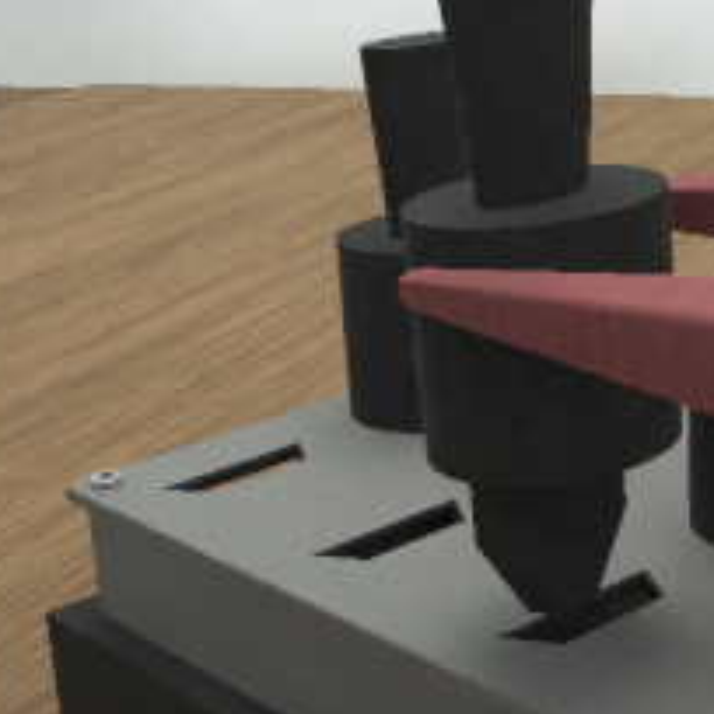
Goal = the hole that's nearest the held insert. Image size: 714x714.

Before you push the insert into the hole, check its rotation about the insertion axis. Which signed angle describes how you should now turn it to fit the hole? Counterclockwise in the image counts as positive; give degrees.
+3°
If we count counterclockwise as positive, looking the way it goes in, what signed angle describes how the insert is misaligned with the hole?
-3°
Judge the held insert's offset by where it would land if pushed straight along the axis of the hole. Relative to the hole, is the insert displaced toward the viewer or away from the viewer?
Toward the viewer
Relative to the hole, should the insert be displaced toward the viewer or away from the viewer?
Away from the viewer
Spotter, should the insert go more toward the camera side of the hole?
No
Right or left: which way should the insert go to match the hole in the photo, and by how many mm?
Right, 4 mm
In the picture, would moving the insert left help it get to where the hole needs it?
No
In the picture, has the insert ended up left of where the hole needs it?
Yes
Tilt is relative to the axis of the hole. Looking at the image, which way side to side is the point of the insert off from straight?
Right
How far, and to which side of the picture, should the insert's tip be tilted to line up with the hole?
2° to the left
